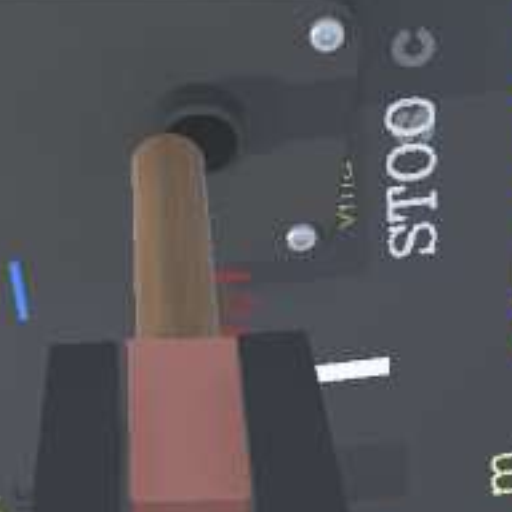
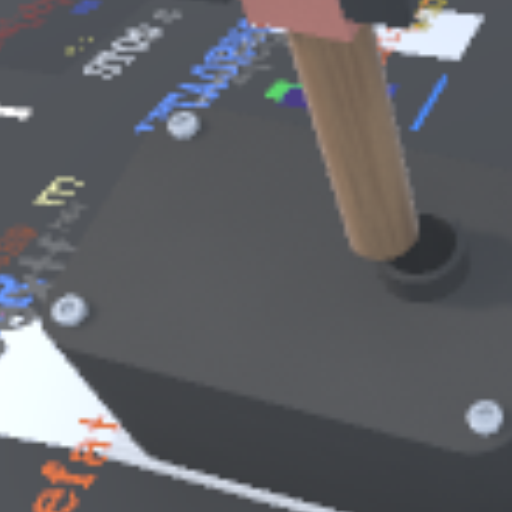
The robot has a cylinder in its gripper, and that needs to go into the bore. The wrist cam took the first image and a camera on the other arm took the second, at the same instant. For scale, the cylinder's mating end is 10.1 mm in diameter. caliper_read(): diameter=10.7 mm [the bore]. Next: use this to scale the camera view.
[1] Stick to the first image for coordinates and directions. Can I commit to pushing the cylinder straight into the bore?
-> Not yet. Swing the cylinder's tail end 2° away from the camera, pivoting on its tip. Move the cylinder 4.7 mm right and 0.7 mm towards the camera. Then guide it straight in.
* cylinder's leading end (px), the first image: (167, 163)
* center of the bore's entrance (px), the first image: (199, 145)
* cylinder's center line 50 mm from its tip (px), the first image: (183, 430)
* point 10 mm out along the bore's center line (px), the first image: (203, 190)
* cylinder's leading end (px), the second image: (383, 231)
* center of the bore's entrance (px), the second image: (419, 243)
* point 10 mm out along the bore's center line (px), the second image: (408, 200)
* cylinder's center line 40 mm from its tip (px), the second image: (324, 7)
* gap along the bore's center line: 2.7 mm
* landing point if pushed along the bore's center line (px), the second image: (386, 242)
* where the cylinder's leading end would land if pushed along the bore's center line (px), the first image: (167, 151)
